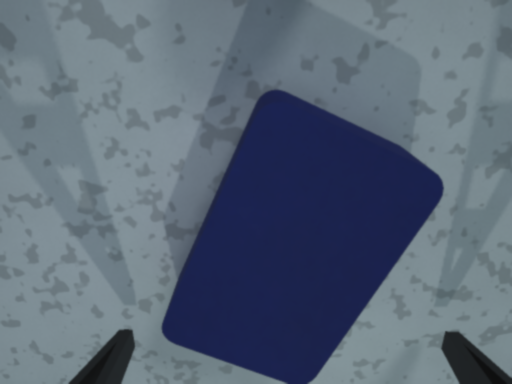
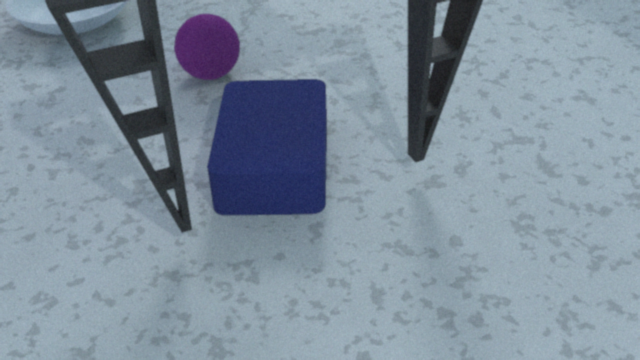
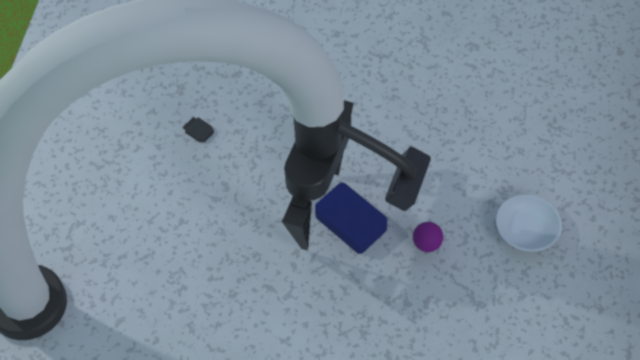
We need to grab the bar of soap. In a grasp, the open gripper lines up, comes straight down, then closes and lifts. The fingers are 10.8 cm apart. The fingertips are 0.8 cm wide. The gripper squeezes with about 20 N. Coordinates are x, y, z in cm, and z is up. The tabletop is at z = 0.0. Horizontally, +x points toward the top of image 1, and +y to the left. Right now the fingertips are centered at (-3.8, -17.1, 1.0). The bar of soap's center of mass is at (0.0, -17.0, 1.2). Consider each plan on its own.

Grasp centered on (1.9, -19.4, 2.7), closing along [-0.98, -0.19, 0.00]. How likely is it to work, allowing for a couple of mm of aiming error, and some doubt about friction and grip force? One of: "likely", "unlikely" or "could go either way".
unlikely

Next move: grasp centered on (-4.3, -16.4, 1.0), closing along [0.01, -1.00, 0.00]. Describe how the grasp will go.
It slips out as the fingers close.

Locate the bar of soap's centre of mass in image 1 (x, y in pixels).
(287, 245)
